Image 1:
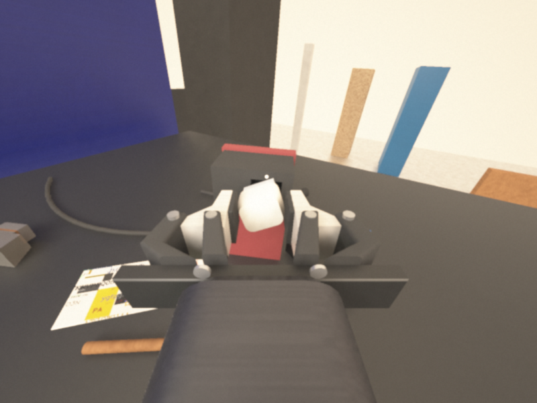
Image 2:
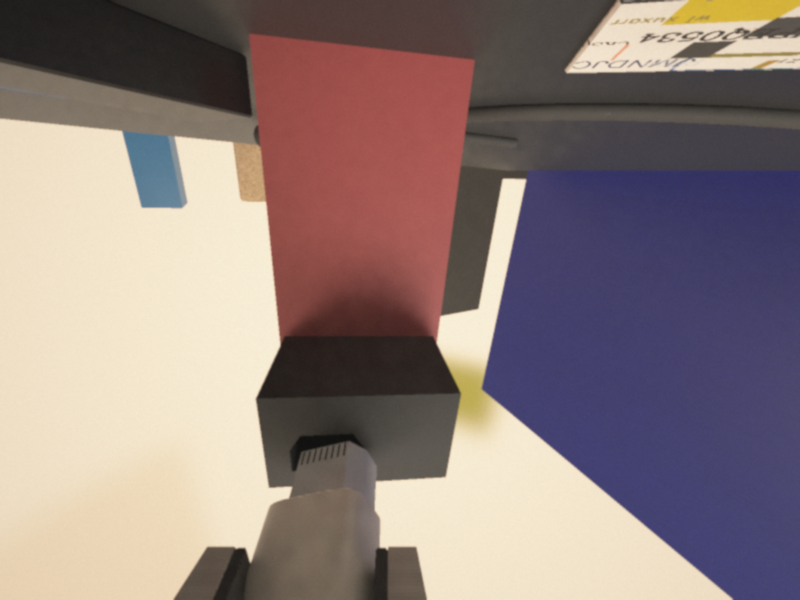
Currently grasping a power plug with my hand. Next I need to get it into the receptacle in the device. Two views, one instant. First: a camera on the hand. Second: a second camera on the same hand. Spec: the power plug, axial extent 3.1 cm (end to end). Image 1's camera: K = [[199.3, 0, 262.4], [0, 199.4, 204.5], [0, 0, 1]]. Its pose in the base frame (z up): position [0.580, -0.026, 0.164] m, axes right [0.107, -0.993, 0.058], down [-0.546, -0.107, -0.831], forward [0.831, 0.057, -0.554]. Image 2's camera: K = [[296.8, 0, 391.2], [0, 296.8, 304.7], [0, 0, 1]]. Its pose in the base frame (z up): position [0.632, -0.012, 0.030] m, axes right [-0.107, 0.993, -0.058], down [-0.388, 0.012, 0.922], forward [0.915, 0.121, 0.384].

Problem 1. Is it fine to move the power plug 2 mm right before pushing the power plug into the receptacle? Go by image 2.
No. That move goes the wrong way. Tilt the power plug's back end 5° right and 8° closer to the camera, pivoting on its tip. Turn it 23° clockwise, as seen from its back end. Shift the power plug 2 mm left. Then slide it straight in.
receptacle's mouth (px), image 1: (265, 189)
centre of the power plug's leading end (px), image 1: (261, 191)
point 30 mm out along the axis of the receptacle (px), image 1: (260, 217)
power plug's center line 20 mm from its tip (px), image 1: (261, 205)
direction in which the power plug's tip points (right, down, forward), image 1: [0.00, -0.45, 0.89]
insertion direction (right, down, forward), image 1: [0.11, -0.55, 0.83]
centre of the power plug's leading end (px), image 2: (335, 459)
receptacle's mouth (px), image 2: (327, 452)
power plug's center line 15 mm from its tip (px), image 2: (324, 522)
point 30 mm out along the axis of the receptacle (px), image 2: (312, 589)
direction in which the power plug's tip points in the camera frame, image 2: [0.00, -0.50, 0.87]
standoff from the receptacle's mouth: 3 mm
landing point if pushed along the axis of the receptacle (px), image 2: (335, 451)
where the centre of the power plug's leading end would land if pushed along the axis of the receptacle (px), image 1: (262, 189)
